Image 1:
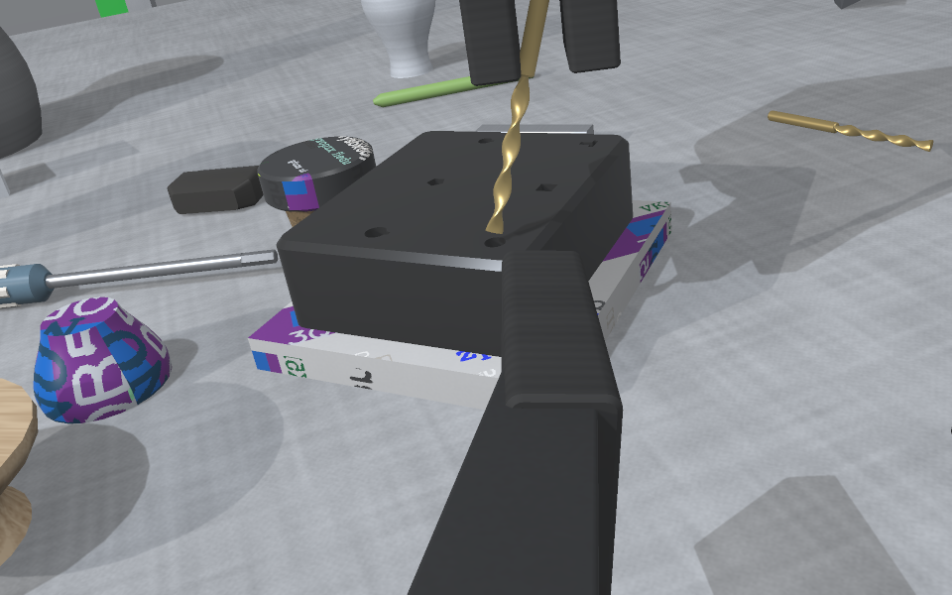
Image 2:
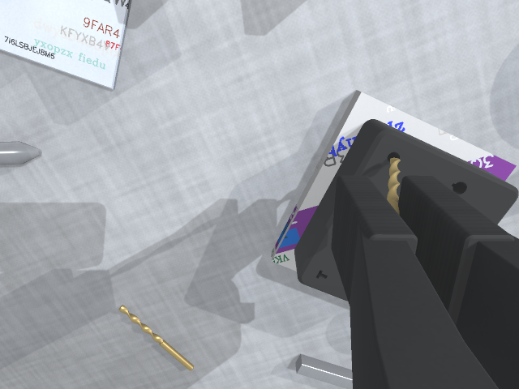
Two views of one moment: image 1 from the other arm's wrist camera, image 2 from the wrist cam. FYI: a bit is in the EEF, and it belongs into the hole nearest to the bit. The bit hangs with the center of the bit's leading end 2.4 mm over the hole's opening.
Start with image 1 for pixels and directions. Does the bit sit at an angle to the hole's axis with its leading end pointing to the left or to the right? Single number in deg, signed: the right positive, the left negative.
-18.6
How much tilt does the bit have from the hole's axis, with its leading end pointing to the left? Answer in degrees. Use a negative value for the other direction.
18.6
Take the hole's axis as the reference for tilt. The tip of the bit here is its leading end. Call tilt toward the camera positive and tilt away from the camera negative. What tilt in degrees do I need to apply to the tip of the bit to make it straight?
-8.3°
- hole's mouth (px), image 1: [495, 242]
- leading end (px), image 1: [494, 231]
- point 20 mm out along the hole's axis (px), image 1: [482, 152]
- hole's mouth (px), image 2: [393, 158]
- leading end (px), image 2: [395, 159]
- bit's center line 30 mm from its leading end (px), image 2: [393, 201]
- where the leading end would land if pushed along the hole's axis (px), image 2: [393, 158]
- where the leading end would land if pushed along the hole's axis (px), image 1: [495, 242]
